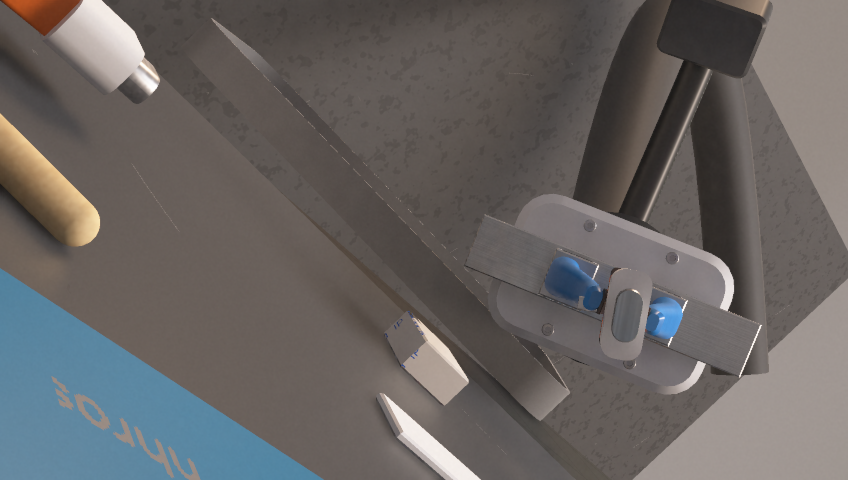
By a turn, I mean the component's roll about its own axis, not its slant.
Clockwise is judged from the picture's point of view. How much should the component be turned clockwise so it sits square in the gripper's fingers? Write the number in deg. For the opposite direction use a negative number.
12
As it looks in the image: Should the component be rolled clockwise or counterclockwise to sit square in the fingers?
clockwise
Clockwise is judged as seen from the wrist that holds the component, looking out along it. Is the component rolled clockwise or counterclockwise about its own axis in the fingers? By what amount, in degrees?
12° clockwise
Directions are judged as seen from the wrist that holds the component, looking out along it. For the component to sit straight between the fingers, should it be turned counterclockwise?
yes
